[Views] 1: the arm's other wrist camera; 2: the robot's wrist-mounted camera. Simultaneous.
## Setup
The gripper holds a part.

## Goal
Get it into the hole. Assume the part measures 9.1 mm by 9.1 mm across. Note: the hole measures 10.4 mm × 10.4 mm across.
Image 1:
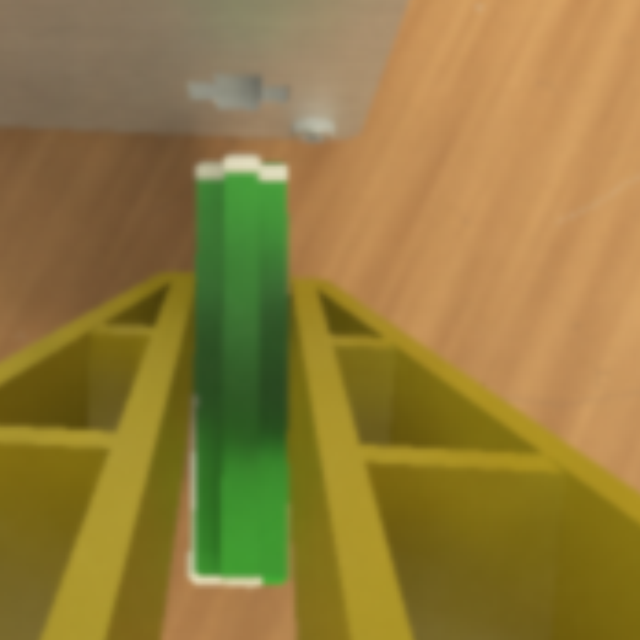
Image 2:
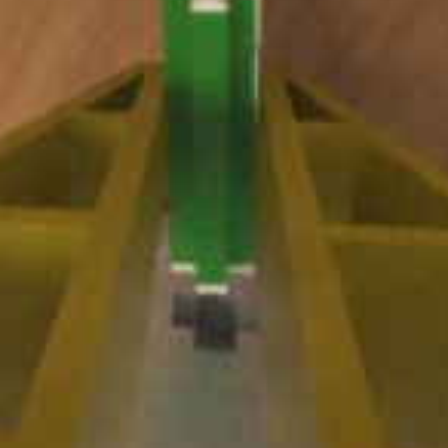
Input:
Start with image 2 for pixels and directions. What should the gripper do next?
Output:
Tilt the part's tail end 2° right, pivoting on its tip. Move the part 0.7 mm right and 0.7 mm toward the camera. Then push it straight in.
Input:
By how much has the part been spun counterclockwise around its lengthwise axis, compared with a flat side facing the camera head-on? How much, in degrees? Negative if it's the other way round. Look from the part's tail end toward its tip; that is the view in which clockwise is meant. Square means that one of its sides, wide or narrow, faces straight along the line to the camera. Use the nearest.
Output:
-2
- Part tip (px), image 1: (242, 165)
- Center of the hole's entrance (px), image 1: (238, 92)
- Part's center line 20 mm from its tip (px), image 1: (241, 362)
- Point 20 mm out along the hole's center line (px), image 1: (229, 283)
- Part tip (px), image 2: (212, 264)
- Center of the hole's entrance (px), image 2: (216, 312)
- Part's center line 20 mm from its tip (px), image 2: (212, 135)
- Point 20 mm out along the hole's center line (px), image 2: (222, 192)
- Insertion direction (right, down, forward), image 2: [-0.01, 0.83, 0.56]
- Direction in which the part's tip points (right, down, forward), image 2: [0.03, 0.83, 0.56]
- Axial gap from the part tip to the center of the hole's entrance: 7.6 mm
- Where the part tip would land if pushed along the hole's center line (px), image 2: (210, 307)
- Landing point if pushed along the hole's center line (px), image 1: (245, 95)
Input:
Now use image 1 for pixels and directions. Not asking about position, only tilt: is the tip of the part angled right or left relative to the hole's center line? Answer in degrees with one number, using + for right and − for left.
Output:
-2
